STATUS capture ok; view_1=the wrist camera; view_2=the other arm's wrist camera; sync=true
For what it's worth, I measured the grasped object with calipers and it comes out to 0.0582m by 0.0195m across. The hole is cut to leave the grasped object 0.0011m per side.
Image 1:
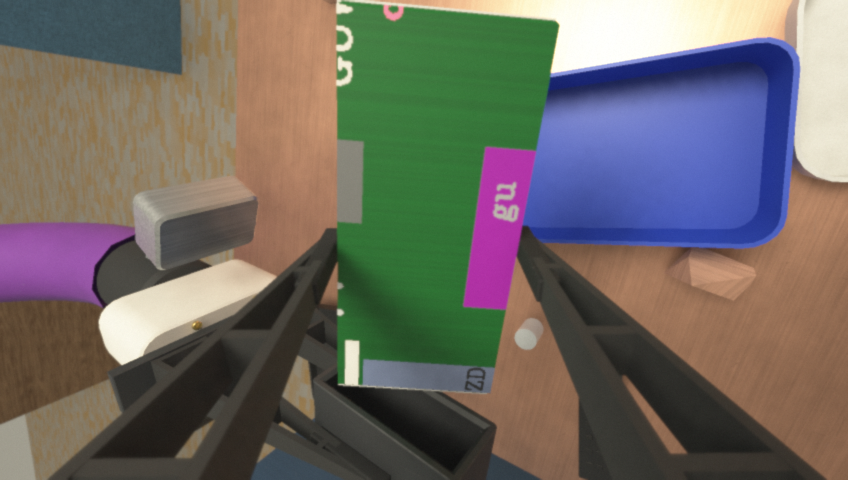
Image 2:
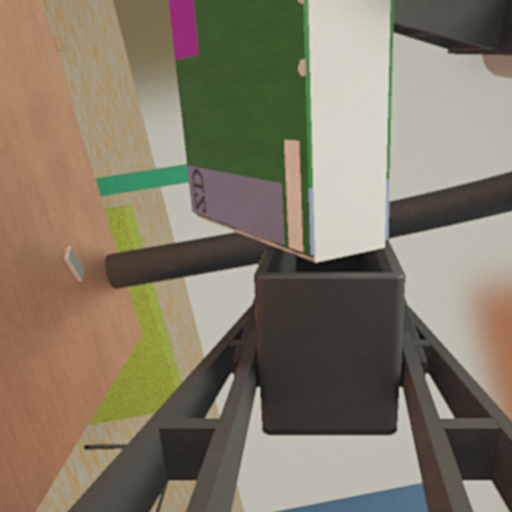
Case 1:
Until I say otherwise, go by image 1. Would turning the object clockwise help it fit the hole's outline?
Yes.
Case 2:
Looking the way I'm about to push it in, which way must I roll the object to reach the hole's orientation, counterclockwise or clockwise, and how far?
Clockwise, 36°.
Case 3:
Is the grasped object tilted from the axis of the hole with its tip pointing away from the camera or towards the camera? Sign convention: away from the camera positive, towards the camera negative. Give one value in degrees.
-1
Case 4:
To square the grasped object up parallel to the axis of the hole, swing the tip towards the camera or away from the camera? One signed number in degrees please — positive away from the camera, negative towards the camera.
+1
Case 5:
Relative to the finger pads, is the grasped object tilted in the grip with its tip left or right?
Left
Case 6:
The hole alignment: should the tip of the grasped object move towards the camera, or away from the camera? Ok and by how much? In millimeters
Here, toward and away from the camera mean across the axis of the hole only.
Towards, 13 mm
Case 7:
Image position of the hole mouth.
x=401, y=401
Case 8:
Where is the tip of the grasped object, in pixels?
x=414, y=373
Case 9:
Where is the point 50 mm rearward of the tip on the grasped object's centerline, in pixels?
x=424, y=263
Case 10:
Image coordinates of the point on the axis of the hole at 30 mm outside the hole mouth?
x=405, y=337
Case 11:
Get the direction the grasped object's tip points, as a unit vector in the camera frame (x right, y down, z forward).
[-0.08, 0.92, 0.39]
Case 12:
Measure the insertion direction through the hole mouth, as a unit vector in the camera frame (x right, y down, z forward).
[-0.08, 0.91, 0.41]
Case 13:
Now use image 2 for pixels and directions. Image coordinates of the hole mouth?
x=329, y=236
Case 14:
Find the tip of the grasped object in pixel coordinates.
x=276, y=229
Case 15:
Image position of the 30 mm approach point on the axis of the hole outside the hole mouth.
x=329, y=108
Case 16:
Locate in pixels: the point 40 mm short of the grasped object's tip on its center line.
x=267, y=46
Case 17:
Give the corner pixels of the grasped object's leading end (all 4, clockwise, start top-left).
x=196, y=216, x=252, y=209, x=382, y=246, x=314, y=261
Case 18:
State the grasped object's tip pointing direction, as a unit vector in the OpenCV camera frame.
[0.02, 0.94, 0.35]
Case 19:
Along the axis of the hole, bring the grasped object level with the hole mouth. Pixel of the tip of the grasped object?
x=277, y=239
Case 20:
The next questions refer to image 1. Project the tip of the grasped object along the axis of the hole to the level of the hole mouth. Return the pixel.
x=414, y=378
